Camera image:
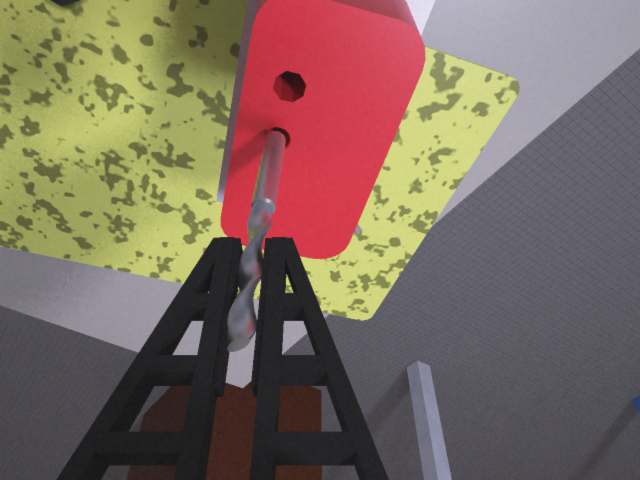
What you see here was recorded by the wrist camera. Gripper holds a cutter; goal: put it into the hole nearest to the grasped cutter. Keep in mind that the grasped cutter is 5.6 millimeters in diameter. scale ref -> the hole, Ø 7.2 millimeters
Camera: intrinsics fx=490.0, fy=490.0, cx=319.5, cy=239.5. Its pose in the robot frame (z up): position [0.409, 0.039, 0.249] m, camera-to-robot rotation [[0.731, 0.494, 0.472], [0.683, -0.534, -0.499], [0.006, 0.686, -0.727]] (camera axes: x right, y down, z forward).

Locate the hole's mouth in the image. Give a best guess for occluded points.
(277, 139)

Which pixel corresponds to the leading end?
(275, 138)

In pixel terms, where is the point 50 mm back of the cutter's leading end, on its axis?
(251, 270)

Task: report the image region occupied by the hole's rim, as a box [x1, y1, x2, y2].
[264, 128, 289, 150]

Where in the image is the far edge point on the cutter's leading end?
(274, 145)

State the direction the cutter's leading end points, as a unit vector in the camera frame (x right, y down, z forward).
[0.03, -0.68, 0.74]

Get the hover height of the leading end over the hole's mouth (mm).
4.1 mm

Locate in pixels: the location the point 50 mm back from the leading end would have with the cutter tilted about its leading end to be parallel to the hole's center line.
(260, 272)

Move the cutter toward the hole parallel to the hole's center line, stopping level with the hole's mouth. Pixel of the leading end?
(276, 131)

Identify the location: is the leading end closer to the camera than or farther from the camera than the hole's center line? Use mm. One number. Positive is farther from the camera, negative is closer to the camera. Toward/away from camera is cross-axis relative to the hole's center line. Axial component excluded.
-2.6

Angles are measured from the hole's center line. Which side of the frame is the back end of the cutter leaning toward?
Left

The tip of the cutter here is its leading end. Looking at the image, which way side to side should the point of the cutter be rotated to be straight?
Left

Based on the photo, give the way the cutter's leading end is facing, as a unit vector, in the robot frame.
[0.03, 0.01, -1.00]

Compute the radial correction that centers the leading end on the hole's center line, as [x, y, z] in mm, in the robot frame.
[1.8, -1.9, 0.0]

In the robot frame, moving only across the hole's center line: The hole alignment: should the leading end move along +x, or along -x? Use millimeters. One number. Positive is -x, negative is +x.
-1.8

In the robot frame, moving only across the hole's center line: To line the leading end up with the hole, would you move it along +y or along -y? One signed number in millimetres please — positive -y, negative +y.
1.9

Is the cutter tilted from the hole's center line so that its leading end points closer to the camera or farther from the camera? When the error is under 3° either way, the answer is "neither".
neither
